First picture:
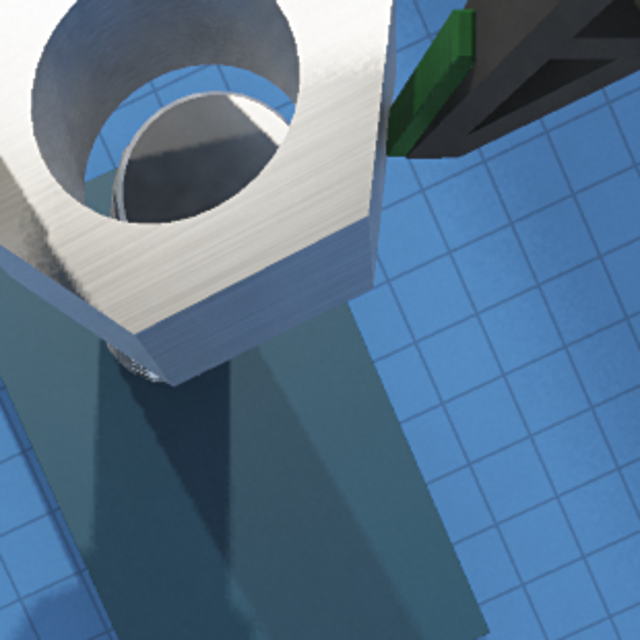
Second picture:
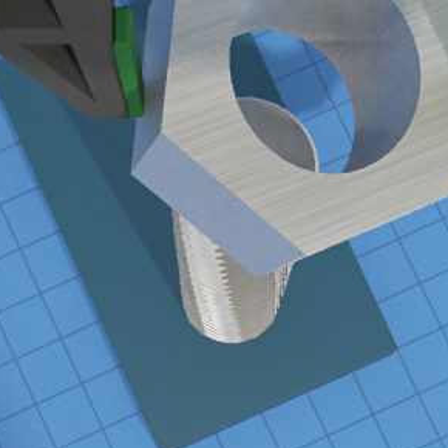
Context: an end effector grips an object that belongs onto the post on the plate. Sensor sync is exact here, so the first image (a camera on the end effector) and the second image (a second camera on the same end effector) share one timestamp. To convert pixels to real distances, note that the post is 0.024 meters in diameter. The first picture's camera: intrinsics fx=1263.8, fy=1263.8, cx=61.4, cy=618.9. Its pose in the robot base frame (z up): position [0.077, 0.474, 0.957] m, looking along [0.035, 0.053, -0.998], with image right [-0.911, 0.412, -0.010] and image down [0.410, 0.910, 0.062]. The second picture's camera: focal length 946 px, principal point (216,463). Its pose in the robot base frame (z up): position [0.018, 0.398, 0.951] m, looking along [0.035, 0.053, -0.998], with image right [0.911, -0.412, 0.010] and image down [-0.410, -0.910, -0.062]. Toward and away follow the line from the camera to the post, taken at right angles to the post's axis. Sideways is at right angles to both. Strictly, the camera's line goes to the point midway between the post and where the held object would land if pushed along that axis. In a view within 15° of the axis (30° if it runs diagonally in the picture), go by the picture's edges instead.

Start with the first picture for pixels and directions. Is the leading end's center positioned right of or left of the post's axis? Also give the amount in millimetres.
2.5 mm left
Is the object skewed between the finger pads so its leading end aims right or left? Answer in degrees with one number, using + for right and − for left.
15
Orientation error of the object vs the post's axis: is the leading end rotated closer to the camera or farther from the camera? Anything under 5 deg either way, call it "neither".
neither
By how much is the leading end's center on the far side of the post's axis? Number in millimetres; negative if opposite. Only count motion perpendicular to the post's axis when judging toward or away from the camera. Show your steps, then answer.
The first picture: leading end at (197,179), post at (217,191)
The second picture: leading end at (273,119), post at (245,168)
Let g be the gap along the axis, d the offset away from the first picture's camera, and s the offset to the right in the first picture
s ≈ -2.5 mm
In the first picture it looks 0.4 mm out along the axis: 0.28 g + 0.96 d + 0.03 s = 0.4
In the second picture it looks 6.9 mm out along the axis: 0.36 g - 0.9 d + 0.23 s = 6.9
Solving: g = 12.7 mm, d = -3.2 mm
Answer: -3.2
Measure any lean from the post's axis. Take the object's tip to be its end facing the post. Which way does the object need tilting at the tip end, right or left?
Left
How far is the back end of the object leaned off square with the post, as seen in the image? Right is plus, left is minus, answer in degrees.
-16°
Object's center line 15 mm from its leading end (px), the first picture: (172,116)
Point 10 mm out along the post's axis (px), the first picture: (227,165)
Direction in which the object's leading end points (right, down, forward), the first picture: [0.26, 0.06, 0.96]
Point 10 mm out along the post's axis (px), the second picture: (247,142)
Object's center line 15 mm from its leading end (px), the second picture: (311,84)
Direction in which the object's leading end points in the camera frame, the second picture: [-0.26, -0.06, 0.96]
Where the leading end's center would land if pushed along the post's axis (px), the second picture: (267,154)
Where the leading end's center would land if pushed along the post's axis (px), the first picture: (186,210)
